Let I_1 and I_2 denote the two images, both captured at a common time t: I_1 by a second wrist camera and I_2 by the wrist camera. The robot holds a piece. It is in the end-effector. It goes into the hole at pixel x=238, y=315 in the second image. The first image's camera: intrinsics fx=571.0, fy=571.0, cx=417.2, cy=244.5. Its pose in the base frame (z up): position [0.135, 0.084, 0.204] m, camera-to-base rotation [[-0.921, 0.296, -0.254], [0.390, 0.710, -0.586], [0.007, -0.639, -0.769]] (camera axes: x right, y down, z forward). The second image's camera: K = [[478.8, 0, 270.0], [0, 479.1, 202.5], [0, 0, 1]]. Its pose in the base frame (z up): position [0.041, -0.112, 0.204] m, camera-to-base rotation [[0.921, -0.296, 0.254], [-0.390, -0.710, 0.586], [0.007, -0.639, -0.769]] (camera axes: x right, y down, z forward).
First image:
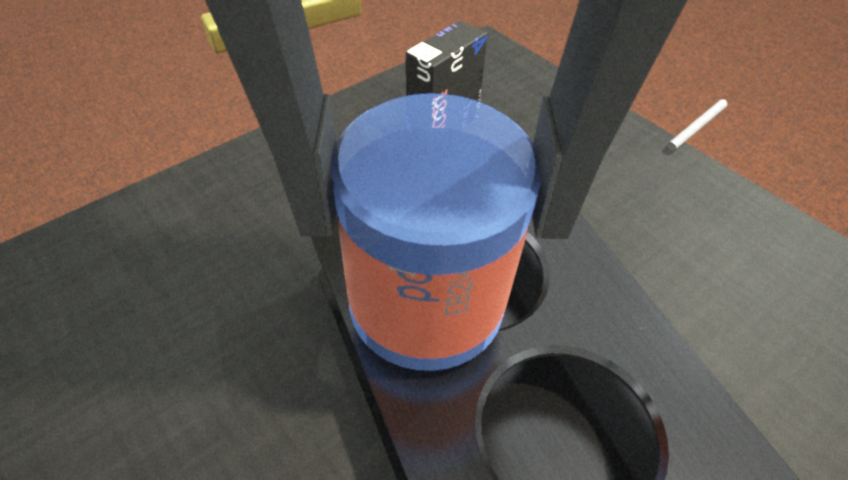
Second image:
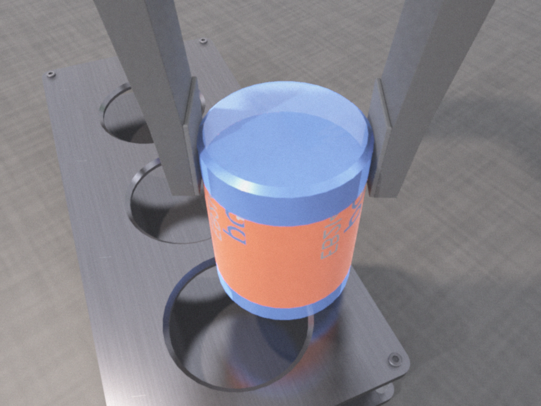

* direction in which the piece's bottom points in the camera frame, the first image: [-0.03, 0.60, 0.80]
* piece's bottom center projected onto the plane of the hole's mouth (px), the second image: [282, 271]
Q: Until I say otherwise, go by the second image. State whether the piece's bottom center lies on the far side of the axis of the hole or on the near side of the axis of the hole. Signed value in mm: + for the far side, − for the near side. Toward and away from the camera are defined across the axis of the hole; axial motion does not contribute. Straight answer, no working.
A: 19.7
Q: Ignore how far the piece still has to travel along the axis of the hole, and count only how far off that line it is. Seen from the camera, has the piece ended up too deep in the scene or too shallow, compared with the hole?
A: Too deep
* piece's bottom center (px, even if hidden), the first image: [426, 302]
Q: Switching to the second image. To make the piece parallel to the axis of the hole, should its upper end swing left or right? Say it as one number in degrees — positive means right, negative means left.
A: 1
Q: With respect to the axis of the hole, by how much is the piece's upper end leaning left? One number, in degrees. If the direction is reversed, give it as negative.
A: 1
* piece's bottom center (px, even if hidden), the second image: [283, 263]
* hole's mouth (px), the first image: [471, 266]
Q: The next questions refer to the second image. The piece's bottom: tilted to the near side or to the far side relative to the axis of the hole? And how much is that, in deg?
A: near side, 3°
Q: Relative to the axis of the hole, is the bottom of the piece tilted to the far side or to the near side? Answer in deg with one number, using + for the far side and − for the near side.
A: -3
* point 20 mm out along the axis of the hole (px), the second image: [236, 289]
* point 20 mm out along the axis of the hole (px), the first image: [476, 232]
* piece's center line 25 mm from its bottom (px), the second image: [283, 223]
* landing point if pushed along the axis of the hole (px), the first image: [426, 311]
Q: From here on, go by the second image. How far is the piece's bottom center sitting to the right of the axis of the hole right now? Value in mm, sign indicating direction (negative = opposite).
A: 18.1
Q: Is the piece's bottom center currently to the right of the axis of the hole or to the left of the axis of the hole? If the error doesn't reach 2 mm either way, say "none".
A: right
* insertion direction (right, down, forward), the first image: [-0.01, 0.64, 0.77]
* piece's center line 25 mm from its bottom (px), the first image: [429, 260]
